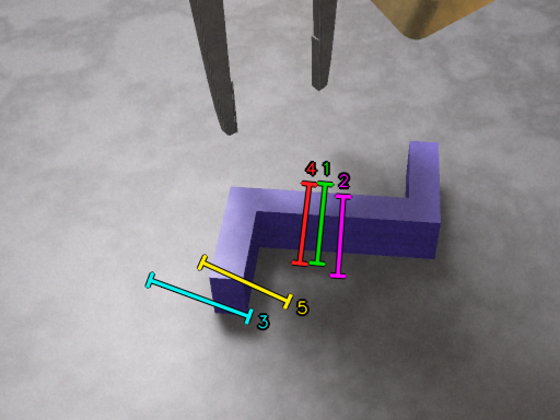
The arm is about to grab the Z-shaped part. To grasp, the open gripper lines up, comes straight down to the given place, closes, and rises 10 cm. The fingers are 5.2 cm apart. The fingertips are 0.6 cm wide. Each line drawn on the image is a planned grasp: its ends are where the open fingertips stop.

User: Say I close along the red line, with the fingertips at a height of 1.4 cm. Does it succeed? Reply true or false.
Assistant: true
